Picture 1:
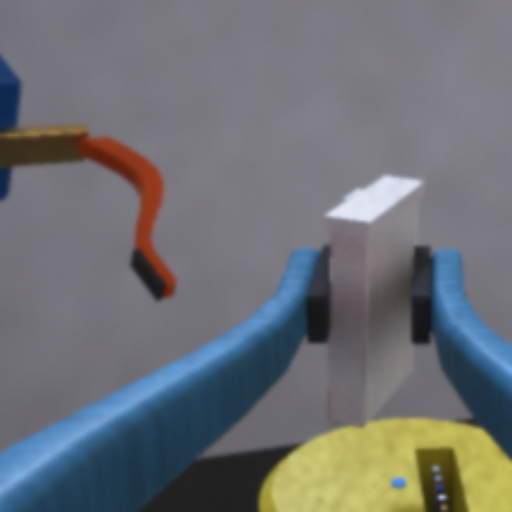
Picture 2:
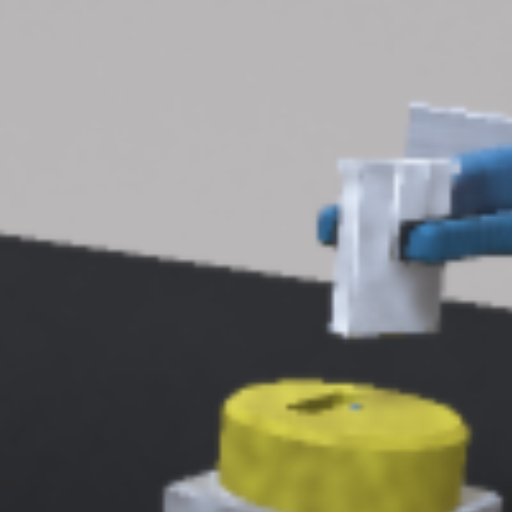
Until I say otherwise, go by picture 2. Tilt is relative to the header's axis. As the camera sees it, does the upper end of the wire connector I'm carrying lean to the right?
No
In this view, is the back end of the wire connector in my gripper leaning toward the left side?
Yes
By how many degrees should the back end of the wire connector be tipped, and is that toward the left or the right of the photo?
2°, toward the right.
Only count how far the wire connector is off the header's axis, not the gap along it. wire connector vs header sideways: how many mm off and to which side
8.1 mm, right
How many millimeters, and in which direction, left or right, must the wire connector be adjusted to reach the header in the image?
8.1 mm, left
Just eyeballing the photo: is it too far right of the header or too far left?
It's too far right.
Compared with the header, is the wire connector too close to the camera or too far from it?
Too close
